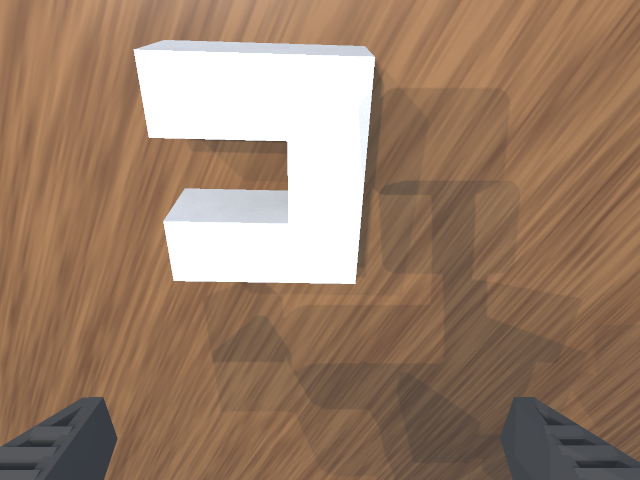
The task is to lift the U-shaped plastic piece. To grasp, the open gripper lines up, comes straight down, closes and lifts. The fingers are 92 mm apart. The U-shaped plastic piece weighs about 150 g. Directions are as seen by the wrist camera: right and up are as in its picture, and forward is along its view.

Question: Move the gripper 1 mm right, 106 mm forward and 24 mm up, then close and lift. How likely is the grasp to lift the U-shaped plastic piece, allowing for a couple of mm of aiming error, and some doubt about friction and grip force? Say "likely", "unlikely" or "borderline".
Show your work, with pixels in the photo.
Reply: Open fingertips: (222, 275) and (414, 276)
Their height above the table: 9 mm
Way in: a finger hits the U-shaped plastic piece at (205, 281).
Answer: unlikely
